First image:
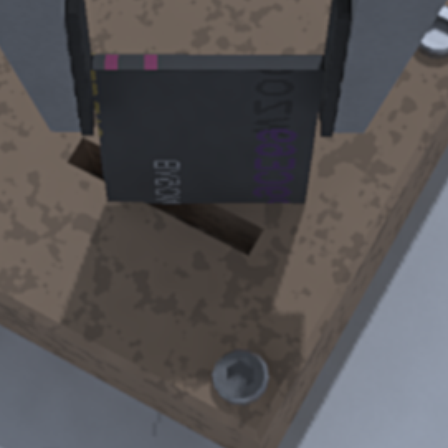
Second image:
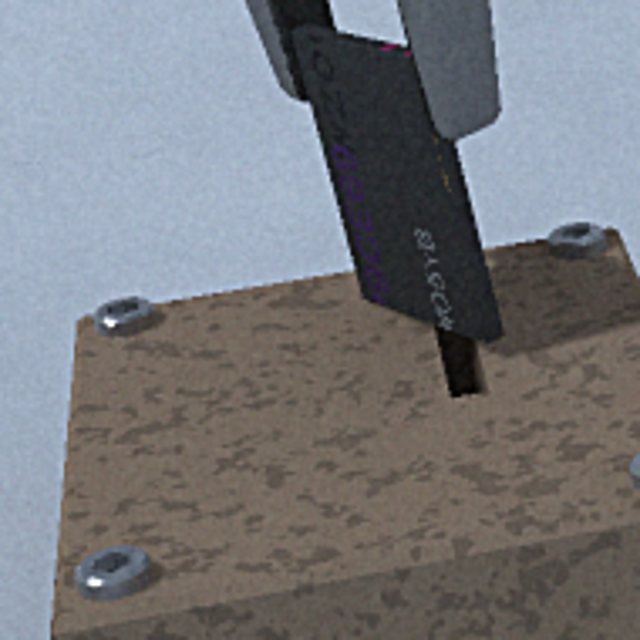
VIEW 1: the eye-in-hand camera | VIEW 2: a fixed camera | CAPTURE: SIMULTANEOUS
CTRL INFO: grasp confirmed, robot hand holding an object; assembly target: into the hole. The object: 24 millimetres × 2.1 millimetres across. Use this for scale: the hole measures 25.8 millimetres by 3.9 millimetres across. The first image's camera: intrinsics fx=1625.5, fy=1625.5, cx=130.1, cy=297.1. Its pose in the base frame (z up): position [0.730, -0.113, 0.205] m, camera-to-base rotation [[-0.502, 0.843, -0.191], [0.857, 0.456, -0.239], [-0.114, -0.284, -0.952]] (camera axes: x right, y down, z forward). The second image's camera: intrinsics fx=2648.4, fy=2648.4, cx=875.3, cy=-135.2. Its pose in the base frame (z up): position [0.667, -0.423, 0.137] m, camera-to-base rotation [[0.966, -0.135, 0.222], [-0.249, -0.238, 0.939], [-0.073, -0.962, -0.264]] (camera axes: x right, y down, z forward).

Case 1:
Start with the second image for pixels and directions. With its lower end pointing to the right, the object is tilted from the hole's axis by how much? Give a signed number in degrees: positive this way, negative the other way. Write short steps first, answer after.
Lower end at (432, 318)
30 mm back along its center line: (363, 57)
If it were straight, that would be at (398, 52)
The difference has a component of 34.9 px to the left
At about 9.85 px/mm, that's 34.9 / 9.85 = 3.5 mm
Its upper end leans asin(3.5 / 30) = 7° that way, so its lower end points to the right
Final answer: 7
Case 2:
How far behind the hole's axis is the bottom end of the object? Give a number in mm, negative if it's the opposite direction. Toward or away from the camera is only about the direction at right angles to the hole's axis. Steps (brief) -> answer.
The second image: lower end at (432, 318), hole at (457, 342)
The first image: lower end at (206, 196), hole at (164, 195)
Let g be the gap along the axis, d the offset away from the second image's camera, and s the offset to the right in the second image
s ≈ -2.2 mm
In the second image it looks 3.0 mm out along the axis: 0.91 g + 0.41 d = 3.0
In the first image it looks -1.4 mm out along the axis: 0.36 g - 0.68 d - 0.64 s = -1.4
Solving: g = 1.2 mm, d = 4.7 mm
Final answer: 4.7
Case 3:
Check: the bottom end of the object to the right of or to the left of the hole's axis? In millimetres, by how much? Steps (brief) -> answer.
Lower end at (432, 318), hole at (457, 342)
Gap along the axis ≈ 1.1 mm
Pushed straight in, it lands at (433, 327)
Its miss has a component of 21.5 px to the left
Scale that way ≈ 9.61 px/mm
Offset = 21.5 / 9.61 = 2.2 mm
Final answer: Left, 2.2 mm
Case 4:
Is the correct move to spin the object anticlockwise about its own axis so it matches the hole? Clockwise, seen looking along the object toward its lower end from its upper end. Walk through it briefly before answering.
Across its lower end, its midline runs from (424, 322) to (440, 313)
Matched to the hole, that would run from (422, 320) to (441, 315)
So it's rolled about 29° anticlockwise
Final answer: No
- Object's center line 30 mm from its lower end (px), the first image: (207, 71)
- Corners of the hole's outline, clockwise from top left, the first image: (82, 136), (264, 229), (248, 256), (66, 162)
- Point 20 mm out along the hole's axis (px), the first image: (147, 133)
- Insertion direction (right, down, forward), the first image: [0.11, 0.28, 0.95]
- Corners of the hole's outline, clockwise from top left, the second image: (427, 297), (462, 291), (489, 391), (450, 398)
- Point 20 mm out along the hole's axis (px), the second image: (434, 165)
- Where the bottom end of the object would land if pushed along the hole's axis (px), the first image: (206, 199)
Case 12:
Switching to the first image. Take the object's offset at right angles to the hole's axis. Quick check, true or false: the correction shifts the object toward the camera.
False
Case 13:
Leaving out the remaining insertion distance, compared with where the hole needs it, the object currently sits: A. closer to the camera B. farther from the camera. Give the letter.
A
